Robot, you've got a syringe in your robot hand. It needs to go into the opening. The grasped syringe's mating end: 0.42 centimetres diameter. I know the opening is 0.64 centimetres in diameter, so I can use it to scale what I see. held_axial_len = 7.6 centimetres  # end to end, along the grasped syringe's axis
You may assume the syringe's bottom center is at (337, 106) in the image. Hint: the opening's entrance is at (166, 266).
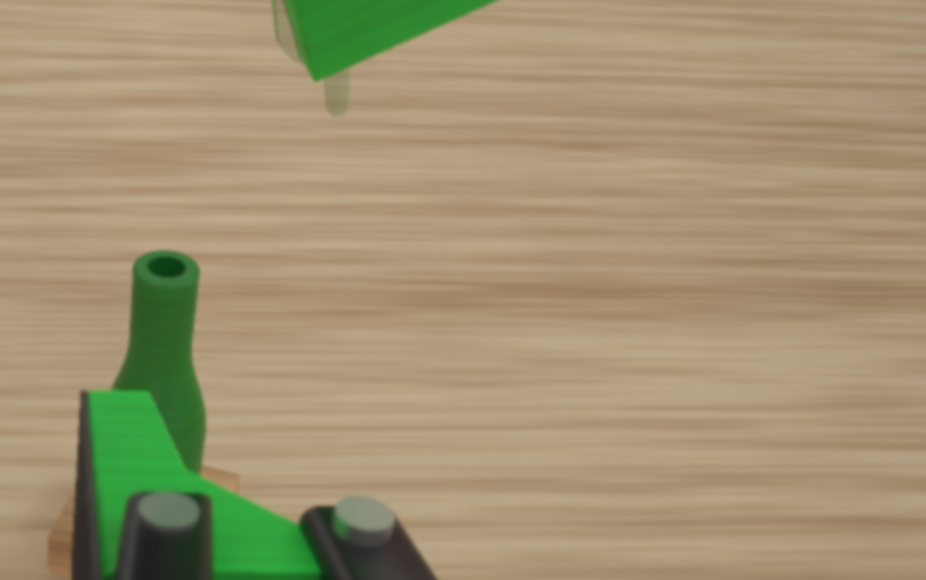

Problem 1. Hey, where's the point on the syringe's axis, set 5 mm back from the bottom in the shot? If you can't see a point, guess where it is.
(337, 82)
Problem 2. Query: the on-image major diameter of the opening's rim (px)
39 px
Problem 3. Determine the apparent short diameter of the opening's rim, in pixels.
22 px
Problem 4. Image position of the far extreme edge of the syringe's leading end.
(337, 97)
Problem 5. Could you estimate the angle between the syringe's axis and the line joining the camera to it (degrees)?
40 degrees
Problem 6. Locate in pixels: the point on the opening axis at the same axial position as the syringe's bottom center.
(178, 113)
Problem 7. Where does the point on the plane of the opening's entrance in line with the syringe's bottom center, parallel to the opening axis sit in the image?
(308, 257)
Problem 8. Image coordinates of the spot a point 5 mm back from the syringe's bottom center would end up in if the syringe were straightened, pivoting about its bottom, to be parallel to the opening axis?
(344, 73)
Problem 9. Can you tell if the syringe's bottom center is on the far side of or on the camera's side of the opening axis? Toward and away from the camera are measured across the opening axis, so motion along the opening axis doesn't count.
far side
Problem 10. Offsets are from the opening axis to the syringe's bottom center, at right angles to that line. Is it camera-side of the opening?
No.
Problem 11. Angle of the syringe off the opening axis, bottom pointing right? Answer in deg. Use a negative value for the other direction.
10
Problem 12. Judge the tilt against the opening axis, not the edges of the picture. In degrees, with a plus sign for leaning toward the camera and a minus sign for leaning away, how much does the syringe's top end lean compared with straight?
+26°
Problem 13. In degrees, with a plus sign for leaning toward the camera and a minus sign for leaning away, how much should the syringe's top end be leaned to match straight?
-26°
